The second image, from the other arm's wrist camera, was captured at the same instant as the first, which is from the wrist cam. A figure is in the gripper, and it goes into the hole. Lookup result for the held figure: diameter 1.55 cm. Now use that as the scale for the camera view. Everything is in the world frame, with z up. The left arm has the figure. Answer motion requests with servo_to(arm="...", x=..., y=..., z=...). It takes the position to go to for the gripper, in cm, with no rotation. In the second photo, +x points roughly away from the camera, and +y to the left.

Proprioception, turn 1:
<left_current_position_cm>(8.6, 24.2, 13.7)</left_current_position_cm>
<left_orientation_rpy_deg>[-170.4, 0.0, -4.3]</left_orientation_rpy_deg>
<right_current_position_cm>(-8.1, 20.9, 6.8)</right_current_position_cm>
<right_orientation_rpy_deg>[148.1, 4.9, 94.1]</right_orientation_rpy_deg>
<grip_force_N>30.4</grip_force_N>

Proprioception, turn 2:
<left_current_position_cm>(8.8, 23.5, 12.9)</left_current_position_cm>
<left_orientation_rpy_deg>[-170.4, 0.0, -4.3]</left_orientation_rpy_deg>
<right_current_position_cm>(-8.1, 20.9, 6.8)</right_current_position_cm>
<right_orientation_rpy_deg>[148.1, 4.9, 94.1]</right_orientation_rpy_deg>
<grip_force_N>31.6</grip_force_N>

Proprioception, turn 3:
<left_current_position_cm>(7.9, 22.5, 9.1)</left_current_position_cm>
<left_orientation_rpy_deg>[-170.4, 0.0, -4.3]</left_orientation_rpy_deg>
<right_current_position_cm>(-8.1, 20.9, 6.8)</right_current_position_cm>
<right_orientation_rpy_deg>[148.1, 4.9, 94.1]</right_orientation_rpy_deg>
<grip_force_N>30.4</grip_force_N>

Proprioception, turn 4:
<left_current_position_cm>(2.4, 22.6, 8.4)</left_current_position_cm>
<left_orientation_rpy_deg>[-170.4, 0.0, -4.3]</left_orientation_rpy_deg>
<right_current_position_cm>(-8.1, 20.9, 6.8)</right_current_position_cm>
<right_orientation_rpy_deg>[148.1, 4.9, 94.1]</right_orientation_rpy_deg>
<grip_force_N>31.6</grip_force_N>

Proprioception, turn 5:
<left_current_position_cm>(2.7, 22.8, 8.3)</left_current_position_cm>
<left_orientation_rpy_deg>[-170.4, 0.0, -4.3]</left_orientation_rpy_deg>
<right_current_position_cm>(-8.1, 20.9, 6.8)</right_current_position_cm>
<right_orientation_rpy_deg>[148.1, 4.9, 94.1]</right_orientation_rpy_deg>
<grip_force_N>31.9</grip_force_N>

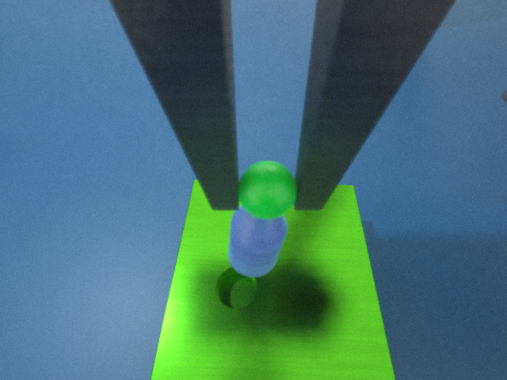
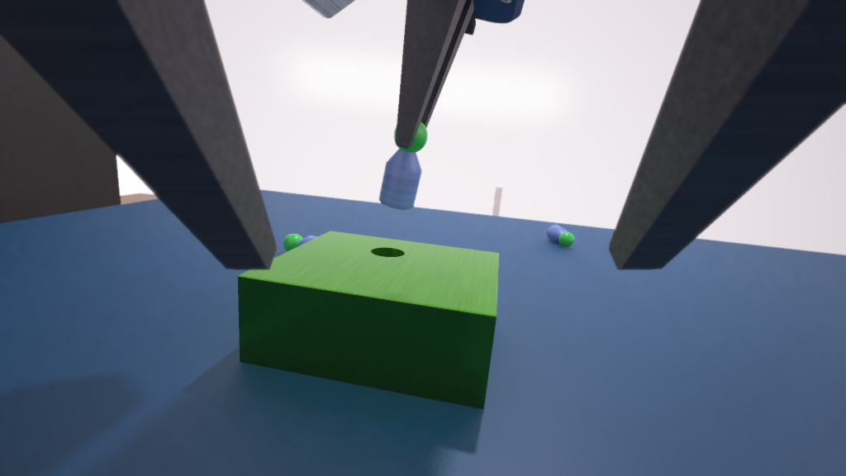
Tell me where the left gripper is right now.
(2.7, 22.8, 8.3)
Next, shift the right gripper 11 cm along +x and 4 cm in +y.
servo_to(arm="right", x=2.9, y=24.9, z=6.8)
